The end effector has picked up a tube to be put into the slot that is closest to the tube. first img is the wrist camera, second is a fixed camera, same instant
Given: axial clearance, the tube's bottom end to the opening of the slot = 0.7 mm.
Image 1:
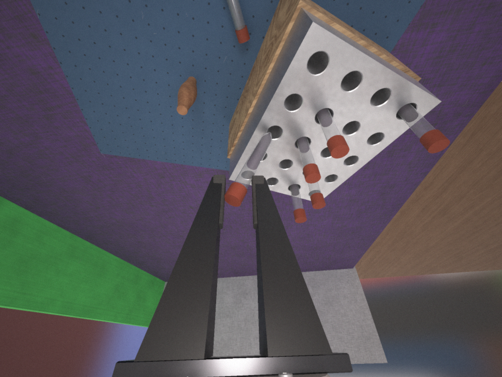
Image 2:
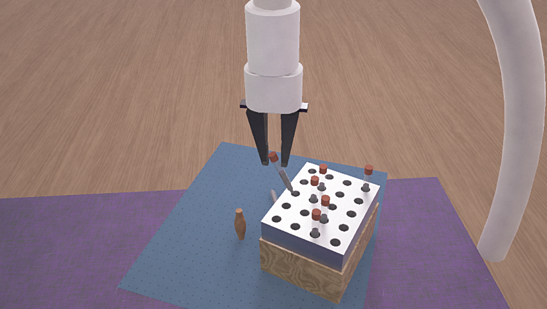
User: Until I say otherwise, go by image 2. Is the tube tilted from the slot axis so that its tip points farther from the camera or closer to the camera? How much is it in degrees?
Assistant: 2° closer
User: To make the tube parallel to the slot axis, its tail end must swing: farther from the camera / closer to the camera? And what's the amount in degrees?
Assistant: 2° closer
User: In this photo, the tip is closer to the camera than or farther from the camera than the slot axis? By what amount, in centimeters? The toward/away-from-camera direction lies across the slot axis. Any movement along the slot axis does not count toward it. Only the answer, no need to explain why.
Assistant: 0.04 cm farther
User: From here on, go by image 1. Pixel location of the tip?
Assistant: [269, 133]
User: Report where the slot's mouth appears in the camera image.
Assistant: [274, 132]
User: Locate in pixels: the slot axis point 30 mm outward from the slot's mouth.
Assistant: [278, 155]
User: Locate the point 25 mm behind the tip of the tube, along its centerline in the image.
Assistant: [260, 149]
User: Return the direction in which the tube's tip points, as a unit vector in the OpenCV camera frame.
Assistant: [0.37, -0.72, 0.59]
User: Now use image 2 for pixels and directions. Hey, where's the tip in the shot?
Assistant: [292, 192]
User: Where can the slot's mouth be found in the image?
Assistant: [295, 193]
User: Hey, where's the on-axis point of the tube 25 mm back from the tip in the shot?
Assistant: [286, 181]
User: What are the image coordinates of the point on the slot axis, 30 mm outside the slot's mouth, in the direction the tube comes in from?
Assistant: [295, 179]
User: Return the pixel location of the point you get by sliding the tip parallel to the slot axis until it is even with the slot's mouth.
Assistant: [292, 193]
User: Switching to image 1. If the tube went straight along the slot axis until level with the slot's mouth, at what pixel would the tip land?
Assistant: [269, 132]
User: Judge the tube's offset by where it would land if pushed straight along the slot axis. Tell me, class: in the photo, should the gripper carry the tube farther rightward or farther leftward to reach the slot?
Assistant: It should carry it farther rightward.
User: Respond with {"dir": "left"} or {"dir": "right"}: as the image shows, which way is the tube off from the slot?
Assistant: {"dir": "left"}
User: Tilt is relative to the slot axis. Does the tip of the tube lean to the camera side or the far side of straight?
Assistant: It leans to the far side, by 6°.
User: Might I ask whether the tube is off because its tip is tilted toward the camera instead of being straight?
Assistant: No
